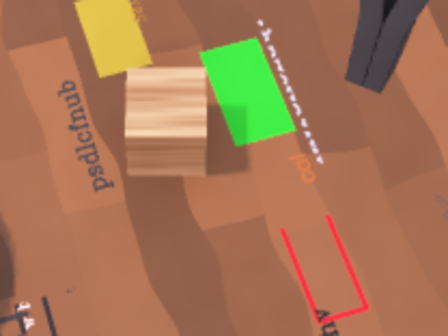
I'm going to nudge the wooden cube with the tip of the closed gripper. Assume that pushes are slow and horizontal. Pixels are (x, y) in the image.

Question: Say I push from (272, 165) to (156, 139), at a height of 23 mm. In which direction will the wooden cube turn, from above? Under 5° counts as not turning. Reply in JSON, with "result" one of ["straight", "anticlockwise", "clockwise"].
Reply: {"result": "clockwise"}
